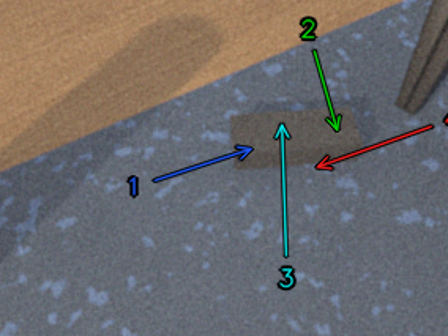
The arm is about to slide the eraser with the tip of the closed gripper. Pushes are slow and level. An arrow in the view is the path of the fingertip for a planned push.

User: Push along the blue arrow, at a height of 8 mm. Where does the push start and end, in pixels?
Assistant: From (154, 180) to (250, 149)

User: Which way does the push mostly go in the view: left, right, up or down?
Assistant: right

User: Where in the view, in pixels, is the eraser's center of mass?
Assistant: (293, 137)

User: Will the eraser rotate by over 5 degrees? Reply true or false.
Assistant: false
